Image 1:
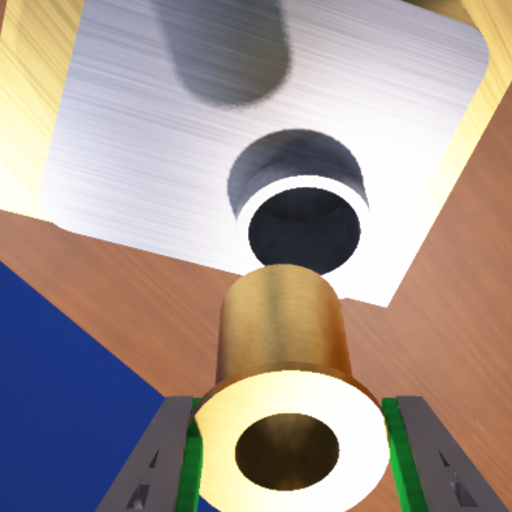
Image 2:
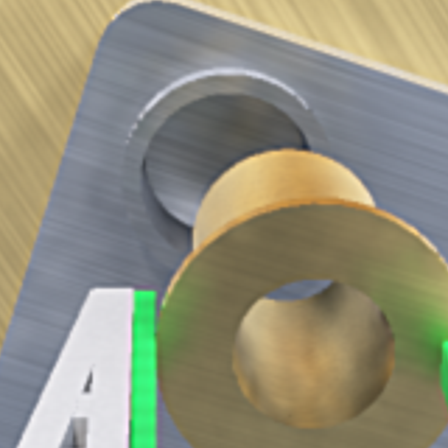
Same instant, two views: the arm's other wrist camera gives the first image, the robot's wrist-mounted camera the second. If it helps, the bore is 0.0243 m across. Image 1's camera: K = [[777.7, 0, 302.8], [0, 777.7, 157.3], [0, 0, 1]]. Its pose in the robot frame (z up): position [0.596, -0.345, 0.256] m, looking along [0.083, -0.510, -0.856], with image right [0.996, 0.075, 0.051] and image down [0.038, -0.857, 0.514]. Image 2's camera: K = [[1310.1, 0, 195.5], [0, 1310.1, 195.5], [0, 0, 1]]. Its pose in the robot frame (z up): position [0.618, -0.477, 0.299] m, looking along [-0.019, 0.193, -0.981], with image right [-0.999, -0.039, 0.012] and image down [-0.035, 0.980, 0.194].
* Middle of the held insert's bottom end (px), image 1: (281, 315)
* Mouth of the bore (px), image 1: (304, 234)
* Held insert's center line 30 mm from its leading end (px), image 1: (286, 439)
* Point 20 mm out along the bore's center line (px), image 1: (310, 296)
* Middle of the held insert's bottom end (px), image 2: (286, 240)
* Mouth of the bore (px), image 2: (228, 180)
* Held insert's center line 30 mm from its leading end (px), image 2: (311, 344)
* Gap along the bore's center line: 27.5 mm
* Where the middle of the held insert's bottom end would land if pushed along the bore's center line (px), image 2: (270, 195)
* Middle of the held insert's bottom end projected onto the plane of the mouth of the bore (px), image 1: (277, 226)

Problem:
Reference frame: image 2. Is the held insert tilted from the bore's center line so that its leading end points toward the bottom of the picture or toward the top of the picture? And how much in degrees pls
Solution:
Up, 6.0°

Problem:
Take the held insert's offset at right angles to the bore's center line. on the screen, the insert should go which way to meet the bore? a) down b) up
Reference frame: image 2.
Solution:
b

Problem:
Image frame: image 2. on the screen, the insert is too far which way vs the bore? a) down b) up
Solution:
a

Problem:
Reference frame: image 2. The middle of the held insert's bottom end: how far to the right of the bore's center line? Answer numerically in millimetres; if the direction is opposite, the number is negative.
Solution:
+5.8

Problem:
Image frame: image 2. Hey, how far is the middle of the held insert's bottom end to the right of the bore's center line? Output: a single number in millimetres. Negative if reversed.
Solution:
+5.8

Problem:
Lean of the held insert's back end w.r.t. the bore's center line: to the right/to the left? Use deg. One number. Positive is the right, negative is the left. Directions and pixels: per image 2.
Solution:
0.0
